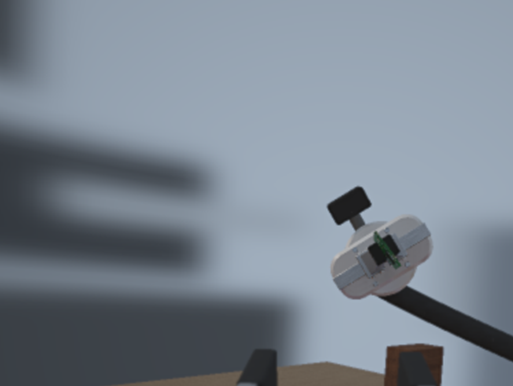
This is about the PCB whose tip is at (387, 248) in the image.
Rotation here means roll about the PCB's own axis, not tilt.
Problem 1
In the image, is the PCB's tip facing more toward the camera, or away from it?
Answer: toward
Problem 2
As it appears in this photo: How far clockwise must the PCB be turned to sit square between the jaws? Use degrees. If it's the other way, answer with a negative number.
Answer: 5.5
